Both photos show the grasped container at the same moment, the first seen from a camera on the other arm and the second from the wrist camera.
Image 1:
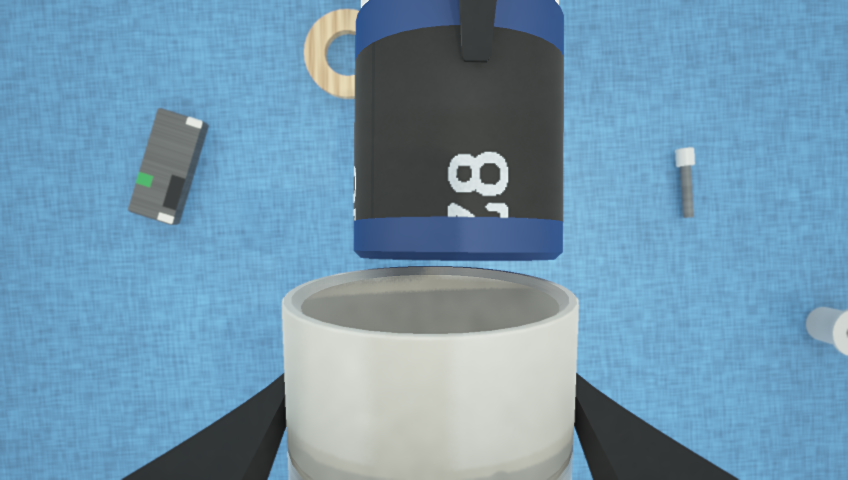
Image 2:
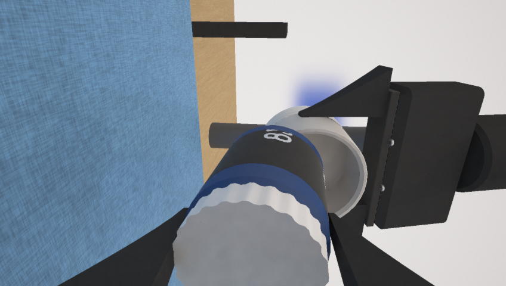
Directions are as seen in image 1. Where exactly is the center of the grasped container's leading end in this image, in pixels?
[457, 258]
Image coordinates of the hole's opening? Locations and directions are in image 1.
[430, 291]
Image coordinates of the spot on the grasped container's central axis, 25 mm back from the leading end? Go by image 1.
[457, 168]
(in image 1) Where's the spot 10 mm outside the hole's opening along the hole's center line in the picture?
[430, 249]
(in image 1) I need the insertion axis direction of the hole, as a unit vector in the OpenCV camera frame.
[0.00, 0.99, 0.13]
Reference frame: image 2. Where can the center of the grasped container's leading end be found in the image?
[273, 171]
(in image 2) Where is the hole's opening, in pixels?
[311, 180]
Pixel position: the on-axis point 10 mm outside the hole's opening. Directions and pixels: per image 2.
[313, 189]
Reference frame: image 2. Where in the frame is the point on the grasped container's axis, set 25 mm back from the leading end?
[267, 192]
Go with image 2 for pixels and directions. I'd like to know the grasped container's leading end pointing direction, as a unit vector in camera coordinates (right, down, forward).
[0.17, -0.35, 0.92]
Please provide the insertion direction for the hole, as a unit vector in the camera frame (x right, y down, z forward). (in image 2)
[0.02, -0.36, 0.93]
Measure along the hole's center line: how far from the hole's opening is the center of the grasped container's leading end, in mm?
4.0 mm
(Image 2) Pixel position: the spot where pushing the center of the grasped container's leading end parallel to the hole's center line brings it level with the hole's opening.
[273, 168]
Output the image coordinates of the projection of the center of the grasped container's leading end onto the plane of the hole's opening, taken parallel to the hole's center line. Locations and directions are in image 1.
[457, 272]
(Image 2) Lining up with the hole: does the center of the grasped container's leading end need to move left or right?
Right
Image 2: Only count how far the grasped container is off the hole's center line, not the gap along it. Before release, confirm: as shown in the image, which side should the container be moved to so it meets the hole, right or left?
Right
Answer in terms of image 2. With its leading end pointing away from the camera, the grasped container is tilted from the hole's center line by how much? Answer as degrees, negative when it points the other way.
+2
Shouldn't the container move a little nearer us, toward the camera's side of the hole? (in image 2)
No
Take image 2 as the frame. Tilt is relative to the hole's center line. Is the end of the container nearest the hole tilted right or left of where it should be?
right
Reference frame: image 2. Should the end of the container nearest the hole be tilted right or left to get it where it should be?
left
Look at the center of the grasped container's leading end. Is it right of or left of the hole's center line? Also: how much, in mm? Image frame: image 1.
6.8 mm right
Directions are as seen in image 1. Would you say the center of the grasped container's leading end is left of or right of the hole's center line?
Right
